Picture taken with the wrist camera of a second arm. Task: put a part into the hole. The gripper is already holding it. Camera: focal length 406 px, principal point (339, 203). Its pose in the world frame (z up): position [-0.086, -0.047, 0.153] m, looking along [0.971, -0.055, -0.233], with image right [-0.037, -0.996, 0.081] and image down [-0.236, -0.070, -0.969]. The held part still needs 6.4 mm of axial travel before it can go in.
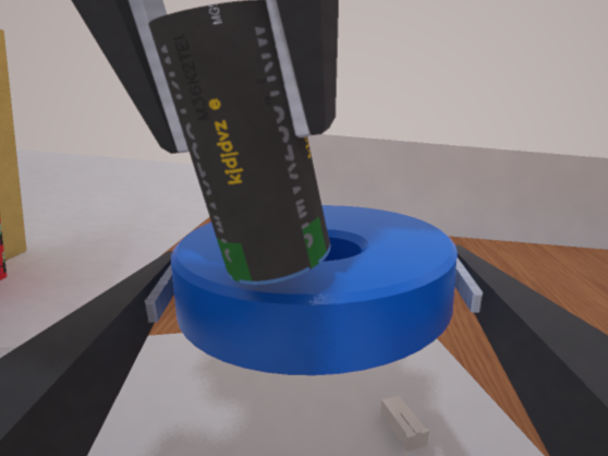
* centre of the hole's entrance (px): (319, 243)
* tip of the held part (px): (279, 255)
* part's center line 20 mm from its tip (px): (253, 156)
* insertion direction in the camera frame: [0.00, 0.97, 0.23]
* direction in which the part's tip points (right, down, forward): [0.18, 0.92, 0.35]
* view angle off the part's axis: 64.7°
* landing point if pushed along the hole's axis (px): (280, 285)
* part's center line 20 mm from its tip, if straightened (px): (275, 152)
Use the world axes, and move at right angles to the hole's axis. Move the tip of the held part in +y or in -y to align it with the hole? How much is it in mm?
-y, 7.6 mm
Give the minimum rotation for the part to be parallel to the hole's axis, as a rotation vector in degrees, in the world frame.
[11, 7, -1]
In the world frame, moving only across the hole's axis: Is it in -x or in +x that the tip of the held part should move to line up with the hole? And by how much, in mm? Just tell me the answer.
+x, 25.4 mm
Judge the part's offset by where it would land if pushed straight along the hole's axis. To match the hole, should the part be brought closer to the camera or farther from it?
Farther
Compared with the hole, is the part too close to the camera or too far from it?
Too close
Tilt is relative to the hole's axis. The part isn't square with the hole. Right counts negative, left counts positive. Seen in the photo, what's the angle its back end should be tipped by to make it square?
-11.0°
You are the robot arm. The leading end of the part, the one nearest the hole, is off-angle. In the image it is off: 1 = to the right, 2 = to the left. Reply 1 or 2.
1
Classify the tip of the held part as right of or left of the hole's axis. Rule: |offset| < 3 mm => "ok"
left
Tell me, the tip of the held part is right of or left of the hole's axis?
left
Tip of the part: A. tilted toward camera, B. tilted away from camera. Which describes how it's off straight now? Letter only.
B
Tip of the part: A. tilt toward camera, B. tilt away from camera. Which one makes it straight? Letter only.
A
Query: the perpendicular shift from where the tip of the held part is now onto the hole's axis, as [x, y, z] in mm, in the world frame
[25.4, -7.6, 0.4]
